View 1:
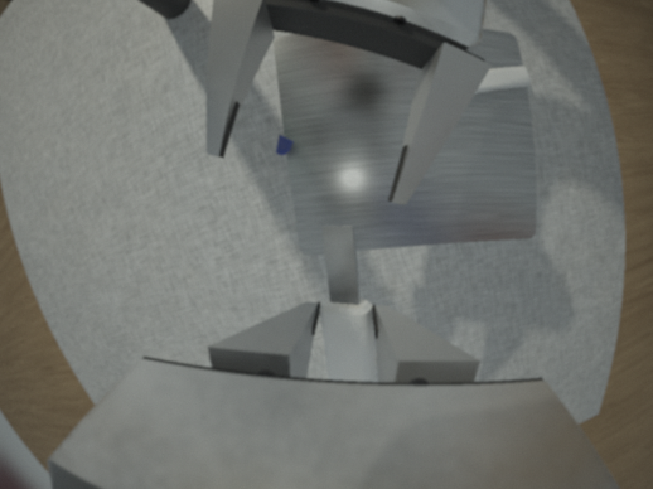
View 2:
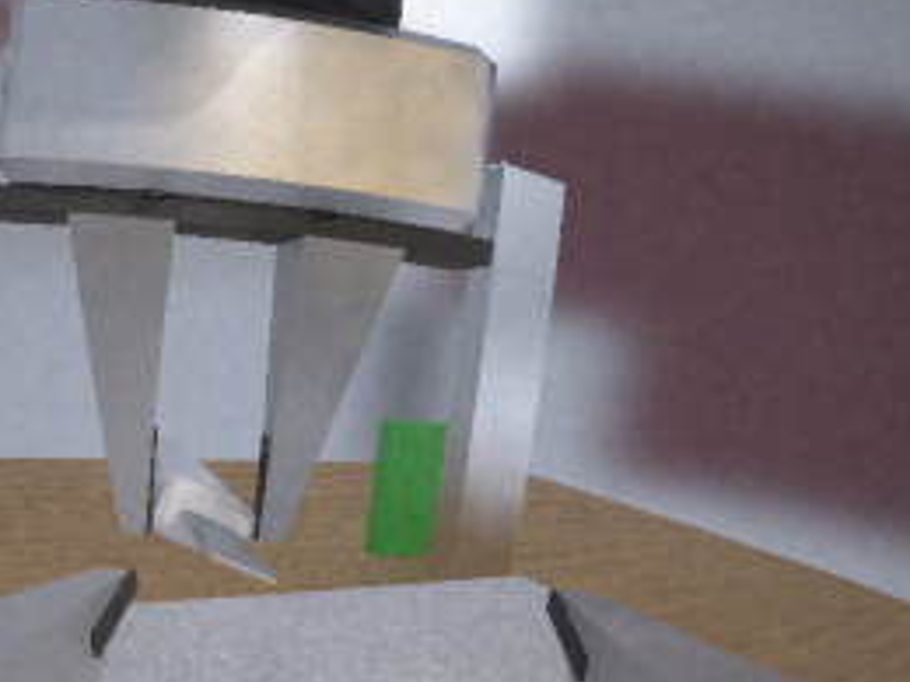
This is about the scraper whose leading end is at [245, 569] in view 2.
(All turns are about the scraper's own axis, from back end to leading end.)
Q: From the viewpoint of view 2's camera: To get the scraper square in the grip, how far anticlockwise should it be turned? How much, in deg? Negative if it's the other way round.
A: 21
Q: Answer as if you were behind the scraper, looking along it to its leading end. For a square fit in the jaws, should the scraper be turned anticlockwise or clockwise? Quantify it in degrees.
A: Clockwise, 21°
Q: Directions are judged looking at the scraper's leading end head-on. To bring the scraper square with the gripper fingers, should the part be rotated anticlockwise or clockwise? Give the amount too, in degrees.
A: Anticlockwise, 21°
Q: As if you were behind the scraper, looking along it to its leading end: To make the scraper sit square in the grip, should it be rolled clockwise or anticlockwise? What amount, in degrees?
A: Clockwise, 21°
